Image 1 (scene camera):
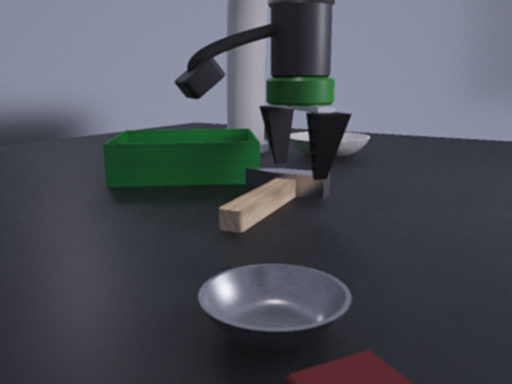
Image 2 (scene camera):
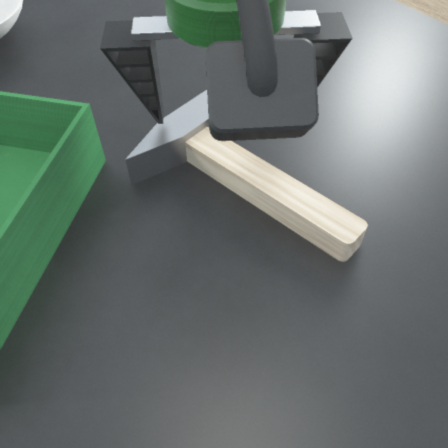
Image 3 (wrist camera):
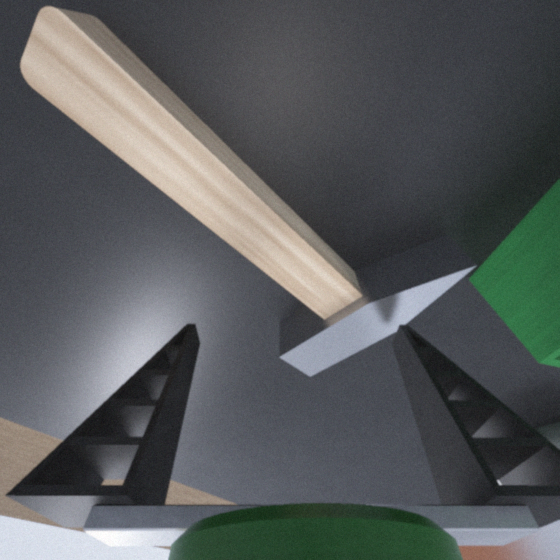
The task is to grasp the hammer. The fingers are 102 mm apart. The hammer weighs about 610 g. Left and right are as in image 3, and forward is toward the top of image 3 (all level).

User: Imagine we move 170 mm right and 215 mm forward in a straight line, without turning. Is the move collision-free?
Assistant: No.
